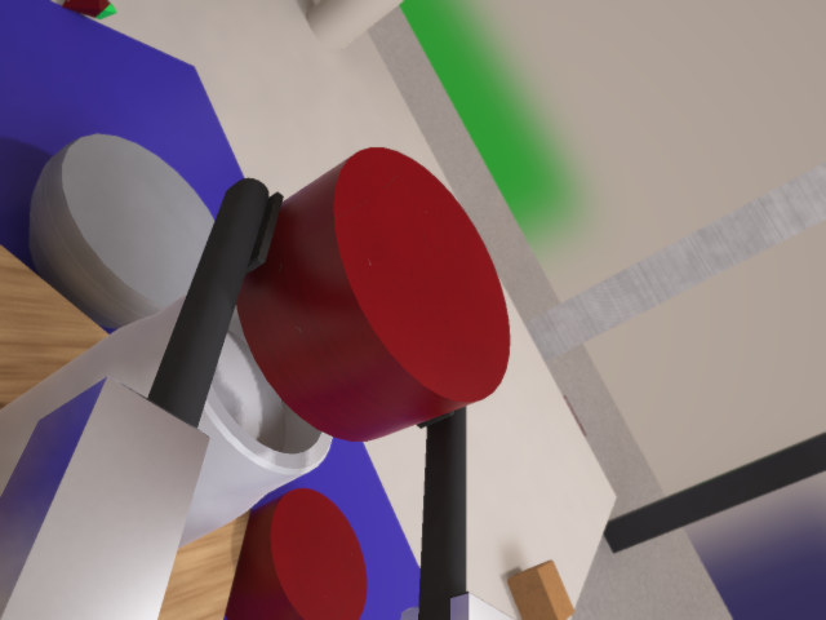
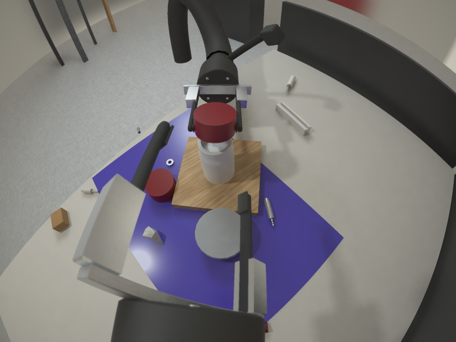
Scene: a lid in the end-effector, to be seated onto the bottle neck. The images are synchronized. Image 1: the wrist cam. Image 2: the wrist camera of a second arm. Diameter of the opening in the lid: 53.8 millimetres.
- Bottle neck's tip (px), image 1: [267, 371]
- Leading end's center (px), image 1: [335, 320]
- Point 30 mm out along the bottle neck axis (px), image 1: [365, 313]
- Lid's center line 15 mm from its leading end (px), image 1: [383, 295]
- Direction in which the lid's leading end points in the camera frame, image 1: [-0.77, 0.37, 0.52]
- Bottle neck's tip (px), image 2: [214, 140]
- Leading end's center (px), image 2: [215, 130]
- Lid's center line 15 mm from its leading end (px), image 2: [215, 121]
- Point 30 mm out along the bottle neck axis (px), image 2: [212, 126]
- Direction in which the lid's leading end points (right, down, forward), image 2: [-0.03, 0.66, 0.75]
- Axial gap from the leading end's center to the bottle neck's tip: 23.3 mm
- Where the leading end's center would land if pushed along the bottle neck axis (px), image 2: [216, 140]
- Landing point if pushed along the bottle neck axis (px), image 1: [259, 365]
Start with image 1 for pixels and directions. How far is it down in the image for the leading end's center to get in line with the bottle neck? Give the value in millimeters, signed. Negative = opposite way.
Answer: 2.1
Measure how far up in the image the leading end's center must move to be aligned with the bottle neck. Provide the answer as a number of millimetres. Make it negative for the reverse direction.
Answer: -2.1
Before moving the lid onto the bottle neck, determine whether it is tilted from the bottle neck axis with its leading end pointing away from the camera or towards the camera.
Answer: Away
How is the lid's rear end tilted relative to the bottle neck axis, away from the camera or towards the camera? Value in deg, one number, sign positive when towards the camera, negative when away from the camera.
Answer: 12
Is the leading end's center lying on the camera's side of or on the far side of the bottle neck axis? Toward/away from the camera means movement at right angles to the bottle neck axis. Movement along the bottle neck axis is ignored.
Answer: Camera's side
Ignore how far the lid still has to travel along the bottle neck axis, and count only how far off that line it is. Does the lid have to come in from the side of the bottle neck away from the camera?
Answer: No
